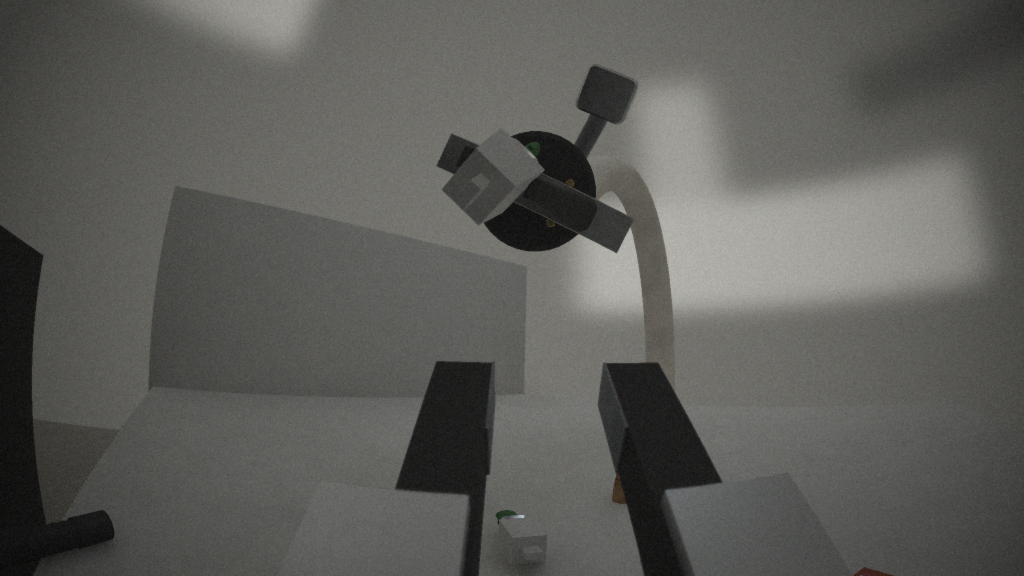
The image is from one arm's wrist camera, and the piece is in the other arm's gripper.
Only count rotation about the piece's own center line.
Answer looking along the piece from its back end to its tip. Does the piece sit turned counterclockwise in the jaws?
Yes
